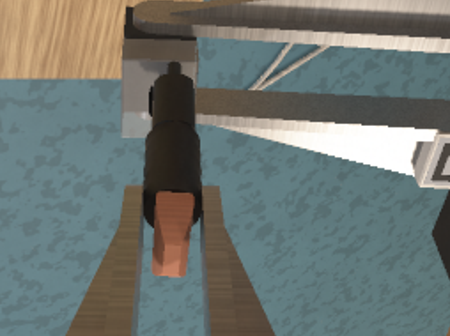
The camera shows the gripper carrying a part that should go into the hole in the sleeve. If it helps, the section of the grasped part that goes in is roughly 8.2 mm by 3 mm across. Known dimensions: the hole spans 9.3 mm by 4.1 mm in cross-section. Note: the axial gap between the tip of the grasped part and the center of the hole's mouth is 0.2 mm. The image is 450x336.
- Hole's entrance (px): (158, 101)
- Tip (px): (173, 76)
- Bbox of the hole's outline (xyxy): [148, 83, 168, 118]
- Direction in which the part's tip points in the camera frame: [0.00, -0.60, 0.80]
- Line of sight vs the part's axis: 35°
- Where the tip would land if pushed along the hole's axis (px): (173, 76)
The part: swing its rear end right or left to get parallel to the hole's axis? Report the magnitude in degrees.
1° right
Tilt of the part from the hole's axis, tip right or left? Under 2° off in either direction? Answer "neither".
neither
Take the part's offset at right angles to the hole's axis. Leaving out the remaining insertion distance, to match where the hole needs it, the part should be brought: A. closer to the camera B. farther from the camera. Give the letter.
B
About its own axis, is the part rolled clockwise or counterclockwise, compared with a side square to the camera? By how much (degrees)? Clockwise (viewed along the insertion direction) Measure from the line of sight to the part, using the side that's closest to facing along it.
3° clockwise
